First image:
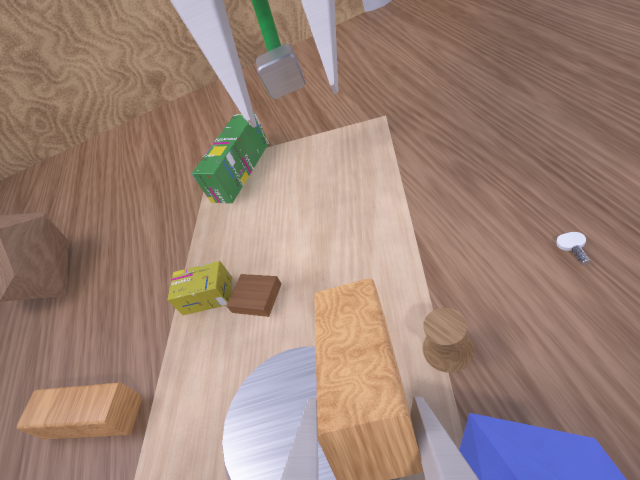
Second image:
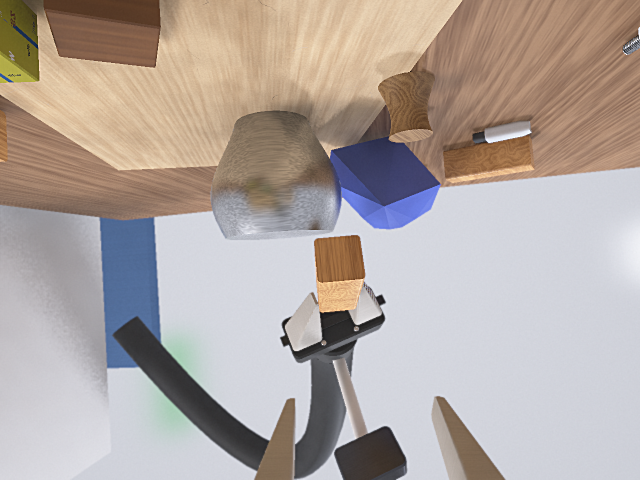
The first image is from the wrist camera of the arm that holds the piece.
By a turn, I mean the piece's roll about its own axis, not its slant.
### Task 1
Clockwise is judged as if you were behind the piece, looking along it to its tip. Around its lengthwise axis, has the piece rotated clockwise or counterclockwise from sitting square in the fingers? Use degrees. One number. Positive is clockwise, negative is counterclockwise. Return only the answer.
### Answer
-18
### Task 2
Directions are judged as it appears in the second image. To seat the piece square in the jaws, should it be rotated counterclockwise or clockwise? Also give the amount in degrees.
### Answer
counterclockwise, 18°
